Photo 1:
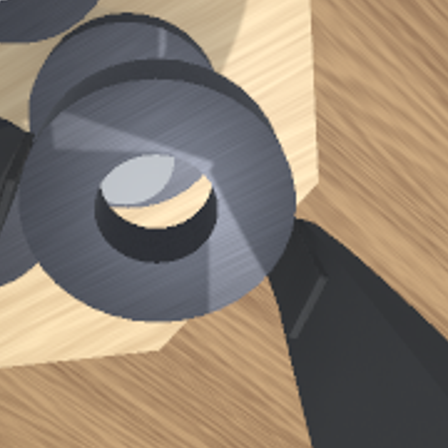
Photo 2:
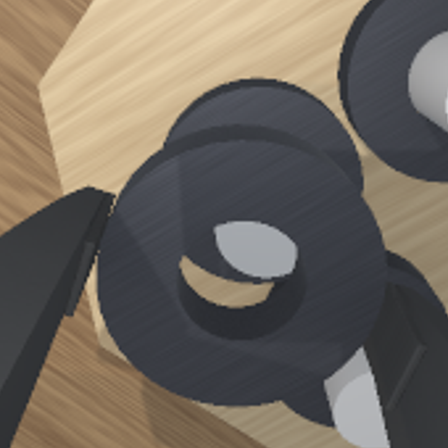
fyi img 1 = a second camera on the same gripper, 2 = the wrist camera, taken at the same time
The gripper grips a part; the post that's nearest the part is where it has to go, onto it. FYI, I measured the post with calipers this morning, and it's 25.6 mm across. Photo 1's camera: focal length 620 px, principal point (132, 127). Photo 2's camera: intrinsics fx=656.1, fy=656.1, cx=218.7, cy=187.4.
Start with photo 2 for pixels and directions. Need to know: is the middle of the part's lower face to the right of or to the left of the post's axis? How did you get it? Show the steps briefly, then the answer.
Leading end at (237, 253), post at (268, 230)
Gap along the axis ≈ 12.3 mm
Pushed straight on, it lands at (235, 232)
Its miss has a component of 32.4 px left
Scale that way ≈ 4.14 px/mm
Offset = 32.4 / 4.14 = 7.8 mm
Answer: Left
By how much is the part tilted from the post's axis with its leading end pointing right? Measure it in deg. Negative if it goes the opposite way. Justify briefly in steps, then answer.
Leading end at (237, 253)
10 mm back along its center line: (240, 272)
If it were straight, that would be at (239, 273)
The difference has a component of 1.2 px right
At about 4.77 px/mm, that's 1.2 / 4.77 = 0.3 mm
Its back end leans asin(0.3 / 10) = 2° that way, so its leading end points left
Answer: -2
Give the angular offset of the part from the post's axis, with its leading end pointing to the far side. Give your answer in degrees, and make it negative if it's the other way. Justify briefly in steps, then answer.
If it were straight, the part would be seen about 25° from end-on
It's seen about 23° from end-on
Its back end leans 25 - 23 = 2° to the near side, so its leading end points to the far side
Answer: +2
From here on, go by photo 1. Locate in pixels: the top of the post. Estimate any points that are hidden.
(124, 160)
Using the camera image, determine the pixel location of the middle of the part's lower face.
(155, 179)
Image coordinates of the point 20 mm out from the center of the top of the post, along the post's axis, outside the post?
(121, 196)
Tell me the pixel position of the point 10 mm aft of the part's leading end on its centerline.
(155, 200)
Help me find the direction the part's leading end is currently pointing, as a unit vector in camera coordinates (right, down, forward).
[0.04, -0.38, 0.92]
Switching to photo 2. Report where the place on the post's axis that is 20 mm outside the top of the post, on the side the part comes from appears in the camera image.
(276, 266)
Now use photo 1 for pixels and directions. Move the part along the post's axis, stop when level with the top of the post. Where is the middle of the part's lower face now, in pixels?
(154, 158)
